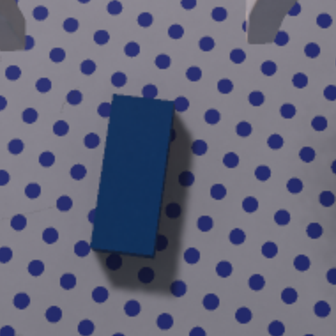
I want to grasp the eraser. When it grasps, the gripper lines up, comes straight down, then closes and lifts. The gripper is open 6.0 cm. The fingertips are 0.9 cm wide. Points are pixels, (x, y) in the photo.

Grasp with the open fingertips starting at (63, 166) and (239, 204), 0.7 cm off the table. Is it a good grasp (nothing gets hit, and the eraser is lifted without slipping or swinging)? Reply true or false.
true
